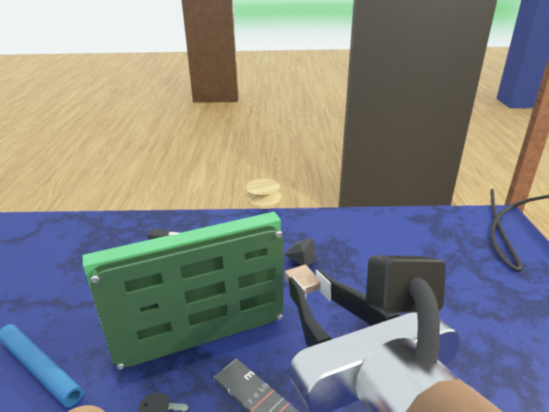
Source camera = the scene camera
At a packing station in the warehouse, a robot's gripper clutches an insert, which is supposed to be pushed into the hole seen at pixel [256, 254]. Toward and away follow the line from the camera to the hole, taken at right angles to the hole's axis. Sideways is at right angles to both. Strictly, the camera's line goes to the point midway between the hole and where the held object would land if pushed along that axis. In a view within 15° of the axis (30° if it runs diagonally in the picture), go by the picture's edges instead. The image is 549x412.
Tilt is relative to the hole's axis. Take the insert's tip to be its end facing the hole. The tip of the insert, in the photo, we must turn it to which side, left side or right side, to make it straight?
right

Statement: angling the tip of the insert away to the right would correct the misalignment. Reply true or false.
true

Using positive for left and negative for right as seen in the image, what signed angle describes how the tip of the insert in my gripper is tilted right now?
3.6°

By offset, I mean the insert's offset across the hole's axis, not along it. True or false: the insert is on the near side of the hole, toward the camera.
False

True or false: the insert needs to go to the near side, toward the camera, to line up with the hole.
True

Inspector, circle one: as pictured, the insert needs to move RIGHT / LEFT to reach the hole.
Left

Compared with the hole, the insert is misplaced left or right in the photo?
Right
